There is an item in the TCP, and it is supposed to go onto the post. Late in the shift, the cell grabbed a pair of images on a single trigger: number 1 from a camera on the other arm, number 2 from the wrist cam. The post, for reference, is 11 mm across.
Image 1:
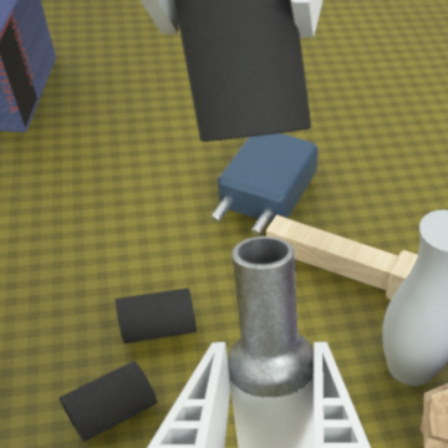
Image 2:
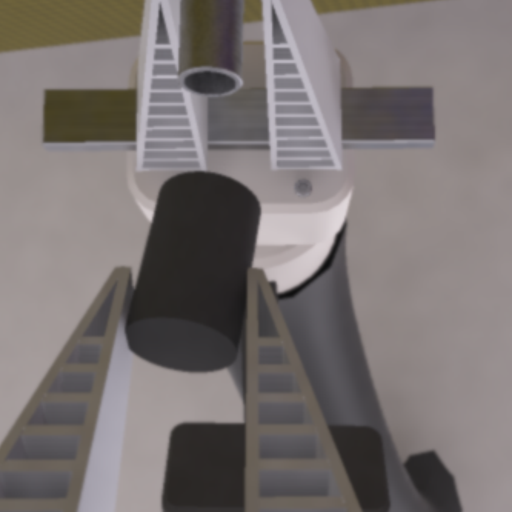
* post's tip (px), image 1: x=263, y=251

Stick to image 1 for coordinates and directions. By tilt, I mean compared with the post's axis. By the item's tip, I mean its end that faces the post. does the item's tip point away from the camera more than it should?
no

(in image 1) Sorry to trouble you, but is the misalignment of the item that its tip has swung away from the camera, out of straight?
No
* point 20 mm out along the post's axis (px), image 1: x=254, y=140
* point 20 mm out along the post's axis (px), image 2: x=207, y=194

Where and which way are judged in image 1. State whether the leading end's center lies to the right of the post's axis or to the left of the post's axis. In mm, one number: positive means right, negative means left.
0.4
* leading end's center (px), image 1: x=256, y=135
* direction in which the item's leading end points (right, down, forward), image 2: [0.11, -0.85, 0.52]
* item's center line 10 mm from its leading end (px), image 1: x=245, y=65
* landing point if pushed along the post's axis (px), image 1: x=265, y=254
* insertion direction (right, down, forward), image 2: [0.00, -0.98, 0.21]
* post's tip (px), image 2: x=209, y=83
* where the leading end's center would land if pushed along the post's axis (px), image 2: x=213, y=86
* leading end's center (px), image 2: x=210, y=203

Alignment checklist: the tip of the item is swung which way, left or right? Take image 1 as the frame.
right

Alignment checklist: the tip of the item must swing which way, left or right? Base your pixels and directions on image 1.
left
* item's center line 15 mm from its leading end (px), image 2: x=194, y=278
